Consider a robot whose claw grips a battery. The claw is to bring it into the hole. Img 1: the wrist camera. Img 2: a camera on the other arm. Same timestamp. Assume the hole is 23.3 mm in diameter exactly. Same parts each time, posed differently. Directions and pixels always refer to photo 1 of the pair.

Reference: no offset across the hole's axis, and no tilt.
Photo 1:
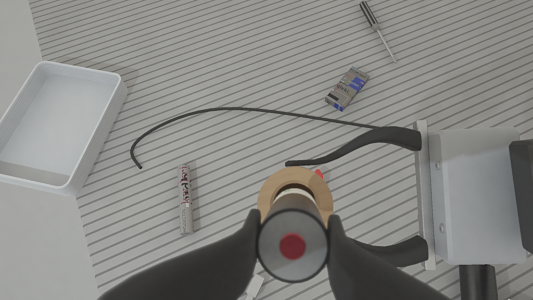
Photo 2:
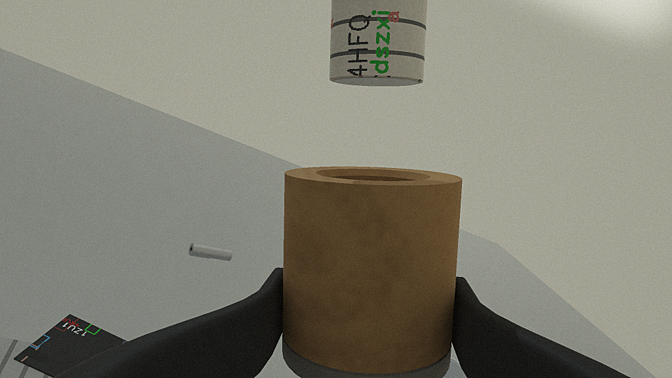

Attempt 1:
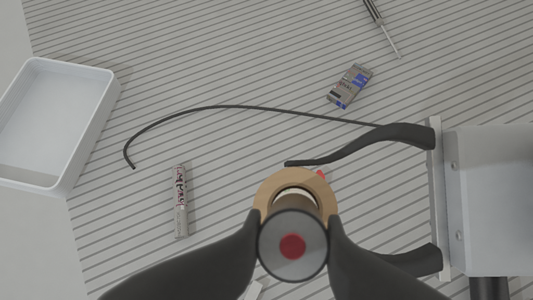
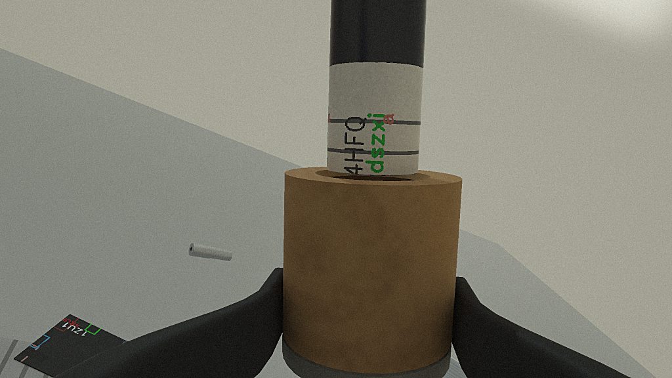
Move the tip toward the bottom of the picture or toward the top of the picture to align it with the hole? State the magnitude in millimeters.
0 mm
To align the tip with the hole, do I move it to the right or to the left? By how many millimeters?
0 mm
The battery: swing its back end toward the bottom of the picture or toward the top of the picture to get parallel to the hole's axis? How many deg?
0 degrees
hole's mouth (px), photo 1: (294, 210)
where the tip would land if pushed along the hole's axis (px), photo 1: (294, 210)
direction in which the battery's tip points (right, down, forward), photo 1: [0.09, 0.03, 1.00]

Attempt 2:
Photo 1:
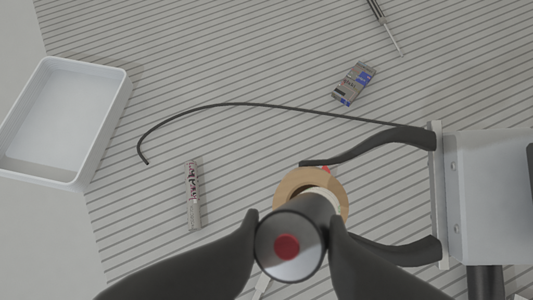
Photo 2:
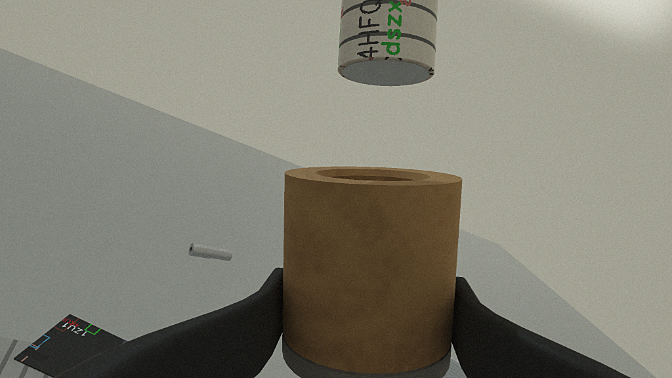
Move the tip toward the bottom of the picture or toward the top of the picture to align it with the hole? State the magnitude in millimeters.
2 mm down
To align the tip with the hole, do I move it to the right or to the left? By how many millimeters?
3 mm left
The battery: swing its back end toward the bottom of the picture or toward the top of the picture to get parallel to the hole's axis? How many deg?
0 degrees
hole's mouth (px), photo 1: (310, 206)
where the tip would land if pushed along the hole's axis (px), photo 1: (315, 202)
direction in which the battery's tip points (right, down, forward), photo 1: [0.26, 0.01, 0.97]
